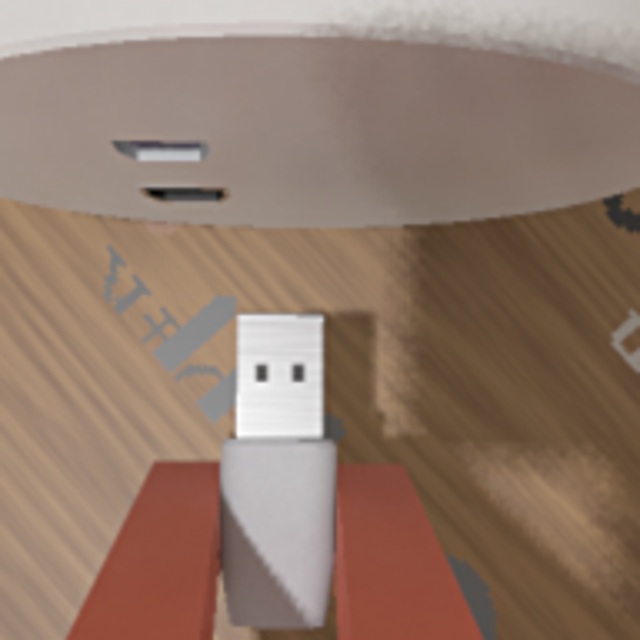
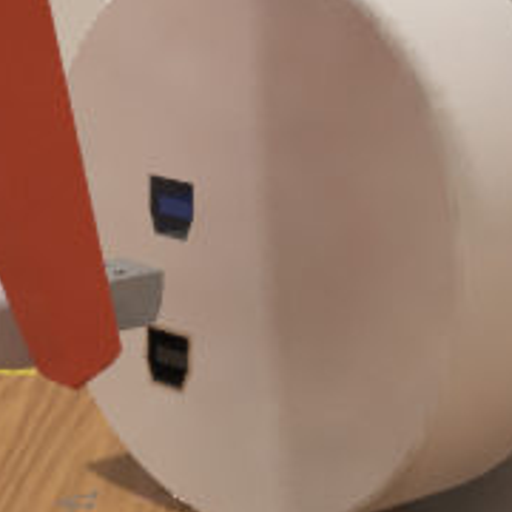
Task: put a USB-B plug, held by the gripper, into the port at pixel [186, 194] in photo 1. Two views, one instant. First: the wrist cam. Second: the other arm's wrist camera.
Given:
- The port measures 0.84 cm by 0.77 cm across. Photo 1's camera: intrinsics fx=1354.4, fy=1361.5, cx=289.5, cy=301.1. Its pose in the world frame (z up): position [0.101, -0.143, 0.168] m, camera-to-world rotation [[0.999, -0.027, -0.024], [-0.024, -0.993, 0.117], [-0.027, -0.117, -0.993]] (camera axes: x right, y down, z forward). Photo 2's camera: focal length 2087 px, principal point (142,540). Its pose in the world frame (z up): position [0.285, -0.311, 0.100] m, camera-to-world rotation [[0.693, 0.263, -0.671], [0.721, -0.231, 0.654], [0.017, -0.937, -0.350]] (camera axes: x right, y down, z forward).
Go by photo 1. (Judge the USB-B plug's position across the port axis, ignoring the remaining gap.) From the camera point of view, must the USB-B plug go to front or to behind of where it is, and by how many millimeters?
To behind, 14.6 mm

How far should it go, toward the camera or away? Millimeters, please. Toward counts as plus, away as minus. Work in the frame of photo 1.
-14.6 mm

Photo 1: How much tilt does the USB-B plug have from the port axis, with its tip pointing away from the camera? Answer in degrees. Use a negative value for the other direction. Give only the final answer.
0

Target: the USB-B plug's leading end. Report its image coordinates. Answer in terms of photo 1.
(280,317)

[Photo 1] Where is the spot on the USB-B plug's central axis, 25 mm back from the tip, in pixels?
(277,577)

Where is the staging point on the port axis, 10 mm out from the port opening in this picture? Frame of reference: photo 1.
(184,285)

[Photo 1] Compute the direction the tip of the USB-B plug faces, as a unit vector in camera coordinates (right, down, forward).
[0.01, -0.99, 0.12]

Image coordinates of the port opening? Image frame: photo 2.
(167,358)

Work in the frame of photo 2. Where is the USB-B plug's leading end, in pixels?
(142,291)

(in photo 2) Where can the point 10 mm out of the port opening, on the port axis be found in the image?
(113,370)

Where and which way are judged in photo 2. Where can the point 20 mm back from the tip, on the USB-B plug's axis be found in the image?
(20,315)

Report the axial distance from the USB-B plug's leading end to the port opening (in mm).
14.8 mm

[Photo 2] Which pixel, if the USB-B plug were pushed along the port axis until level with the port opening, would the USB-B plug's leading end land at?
(225,275)

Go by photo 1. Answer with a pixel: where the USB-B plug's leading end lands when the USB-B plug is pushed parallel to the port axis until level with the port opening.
(282,168)
